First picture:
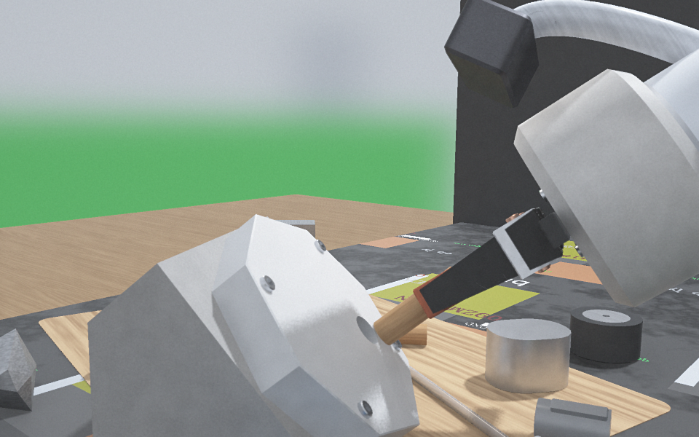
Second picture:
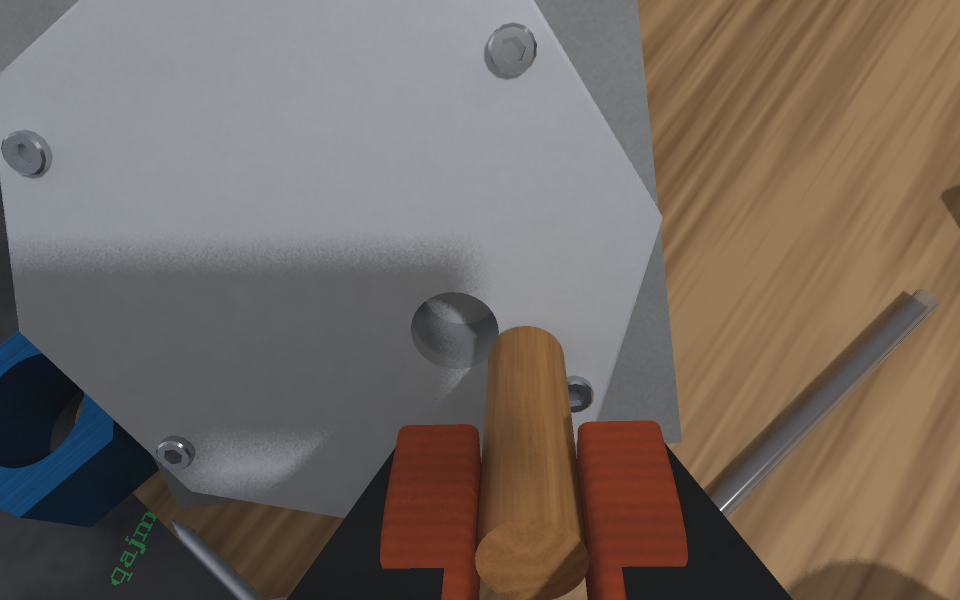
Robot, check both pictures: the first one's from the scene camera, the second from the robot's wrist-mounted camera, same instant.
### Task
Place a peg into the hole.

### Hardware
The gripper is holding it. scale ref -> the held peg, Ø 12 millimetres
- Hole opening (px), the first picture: (367, 330)
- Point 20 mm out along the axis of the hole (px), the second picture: (442, 405)
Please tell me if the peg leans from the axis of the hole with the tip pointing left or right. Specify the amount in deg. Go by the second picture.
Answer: 0°
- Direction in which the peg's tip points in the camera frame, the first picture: [-0.76, 0.60, 0.26]
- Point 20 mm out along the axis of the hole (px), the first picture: (404, 302)
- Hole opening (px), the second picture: (454, 331)
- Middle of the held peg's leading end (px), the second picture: (526, 359)
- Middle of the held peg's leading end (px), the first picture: (382, 333)
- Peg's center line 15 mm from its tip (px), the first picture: (409, 313)
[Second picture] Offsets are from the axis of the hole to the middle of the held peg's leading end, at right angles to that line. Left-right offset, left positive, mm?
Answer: -11.5 mm
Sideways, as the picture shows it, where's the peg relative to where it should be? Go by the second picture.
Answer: Too far right
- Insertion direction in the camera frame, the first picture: [-0.76, 0.60, 0.26]
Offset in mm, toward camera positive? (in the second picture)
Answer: -3.6 mm
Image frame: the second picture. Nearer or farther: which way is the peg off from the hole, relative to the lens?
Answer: Farther
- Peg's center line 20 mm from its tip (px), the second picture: (528, 437)
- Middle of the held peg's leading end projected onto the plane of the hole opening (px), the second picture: (526, 356)
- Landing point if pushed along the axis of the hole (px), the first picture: (380, 334)
